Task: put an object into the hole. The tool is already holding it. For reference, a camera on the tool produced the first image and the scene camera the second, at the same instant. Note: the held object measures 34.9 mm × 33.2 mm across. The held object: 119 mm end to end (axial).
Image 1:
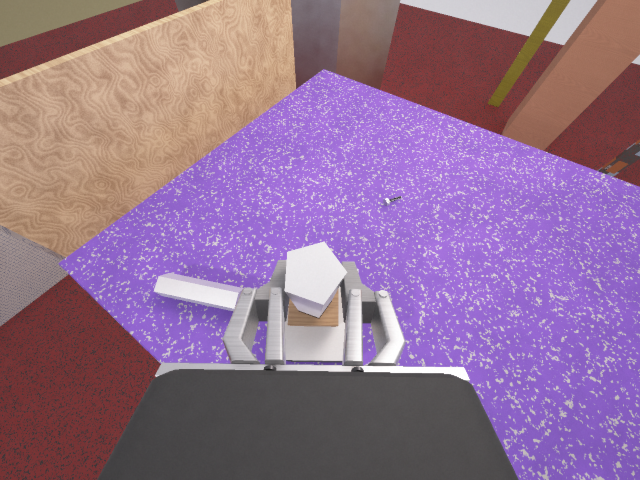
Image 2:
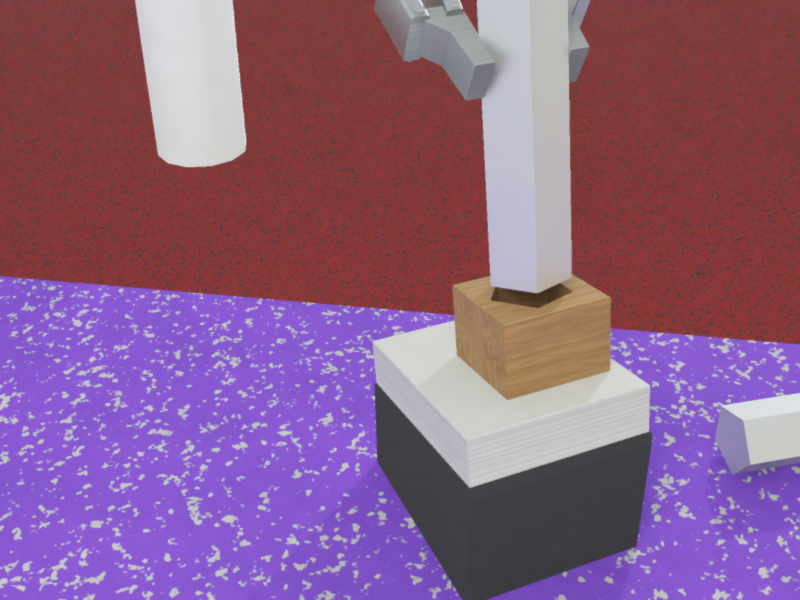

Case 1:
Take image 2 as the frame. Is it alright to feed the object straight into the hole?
Yes. It's lined up and straight, so push it straight in.
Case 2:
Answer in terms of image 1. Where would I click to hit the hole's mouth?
(313, 300)
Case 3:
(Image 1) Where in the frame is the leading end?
(313, 299)
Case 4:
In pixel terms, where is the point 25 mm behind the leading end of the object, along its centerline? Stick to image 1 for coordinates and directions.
(313, 296)
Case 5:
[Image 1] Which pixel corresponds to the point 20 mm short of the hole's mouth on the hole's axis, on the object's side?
(313, 297)
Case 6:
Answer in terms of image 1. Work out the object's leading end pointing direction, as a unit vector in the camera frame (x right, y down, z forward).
[-0.02, 0.36, 0.93]
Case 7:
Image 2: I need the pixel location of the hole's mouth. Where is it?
(529, 290)
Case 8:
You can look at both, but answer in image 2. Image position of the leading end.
(528, 276)
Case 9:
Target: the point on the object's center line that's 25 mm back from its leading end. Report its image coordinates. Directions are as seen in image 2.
(526, 222)
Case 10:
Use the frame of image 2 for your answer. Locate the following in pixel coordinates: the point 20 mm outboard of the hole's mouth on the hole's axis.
(527, 247)
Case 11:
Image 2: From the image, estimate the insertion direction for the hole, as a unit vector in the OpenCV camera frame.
[0.08, 0.91, 0.40]
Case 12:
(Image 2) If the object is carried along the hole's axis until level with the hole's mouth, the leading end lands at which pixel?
(529, 290)
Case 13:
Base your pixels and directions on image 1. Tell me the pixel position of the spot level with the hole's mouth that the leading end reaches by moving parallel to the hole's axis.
(313, 300)
